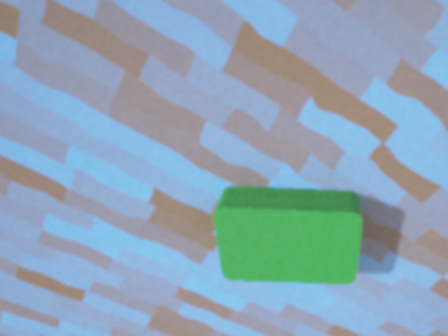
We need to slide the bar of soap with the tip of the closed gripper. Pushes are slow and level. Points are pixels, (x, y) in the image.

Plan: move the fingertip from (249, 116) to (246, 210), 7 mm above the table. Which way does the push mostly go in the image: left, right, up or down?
down

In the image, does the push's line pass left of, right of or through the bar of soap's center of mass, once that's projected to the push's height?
Left of it

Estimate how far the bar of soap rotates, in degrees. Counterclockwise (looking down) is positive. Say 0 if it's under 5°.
17
